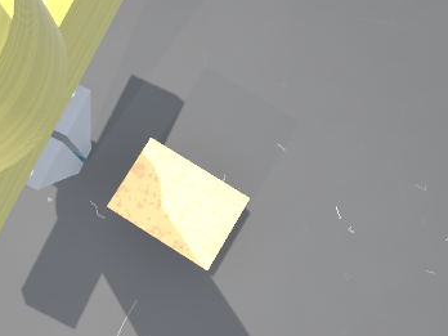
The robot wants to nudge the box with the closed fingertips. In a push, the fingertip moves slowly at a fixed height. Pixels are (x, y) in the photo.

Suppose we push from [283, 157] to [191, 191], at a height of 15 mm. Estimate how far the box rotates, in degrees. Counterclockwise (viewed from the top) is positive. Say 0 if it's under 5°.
0
